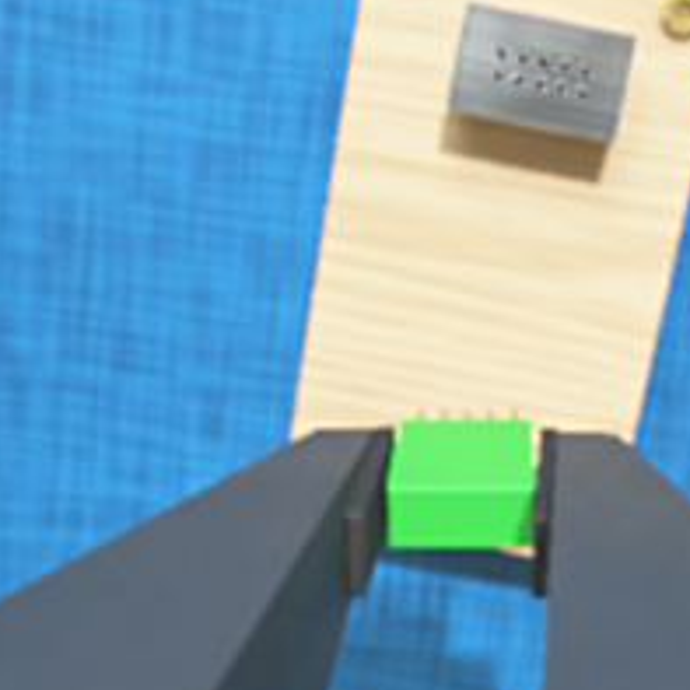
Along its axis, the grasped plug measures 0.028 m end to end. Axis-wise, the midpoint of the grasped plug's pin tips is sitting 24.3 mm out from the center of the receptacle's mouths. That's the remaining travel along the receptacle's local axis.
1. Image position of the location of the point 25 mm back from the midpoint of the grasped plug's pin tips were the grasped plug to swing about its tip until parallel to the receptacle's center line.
(449, 505)

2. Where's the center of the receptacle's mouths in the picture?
(541, 73)

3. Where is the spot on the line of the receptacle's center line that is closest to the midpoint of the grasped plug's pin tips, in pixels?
(536, 96)

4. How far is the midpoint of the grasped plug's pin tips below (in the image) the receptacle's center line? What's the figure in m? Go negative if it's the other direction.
0.0356

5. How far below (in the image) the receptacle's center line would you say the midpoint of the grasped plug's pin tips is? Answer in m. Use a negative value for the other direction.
0.0356

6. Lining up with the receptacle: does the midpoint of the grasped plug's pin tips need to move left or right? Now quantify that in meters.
right, 0.0076 m

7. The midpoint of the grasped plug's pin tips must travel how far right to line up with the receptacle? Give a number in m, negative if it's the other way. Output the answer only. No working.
0.0076

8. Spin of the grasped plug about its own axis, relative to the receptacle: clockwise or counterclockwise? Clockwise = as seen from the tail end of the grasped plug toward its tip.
counterclockwise

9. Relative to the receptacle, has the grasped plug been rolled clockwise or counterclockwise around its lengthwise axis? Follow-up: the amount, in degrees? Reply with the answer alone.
counterclockwise, 11°

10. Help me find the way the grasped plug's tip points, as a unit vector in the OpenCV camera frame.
[-0.03, -0.30, 0.95]

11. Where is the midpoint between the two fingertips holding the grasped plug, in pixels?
(468, 462)

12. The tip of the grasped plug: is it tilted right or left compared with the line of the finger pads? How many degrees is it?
left, 3°

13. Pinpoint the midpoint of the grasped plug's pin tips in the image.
(467, 424)

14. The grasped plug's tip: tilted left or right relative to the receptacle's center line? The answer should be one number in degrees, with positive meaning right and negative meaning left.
-3

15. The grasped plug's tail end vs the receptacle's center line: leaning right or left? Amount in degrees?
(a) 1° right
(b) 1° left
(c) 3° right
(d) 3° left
c
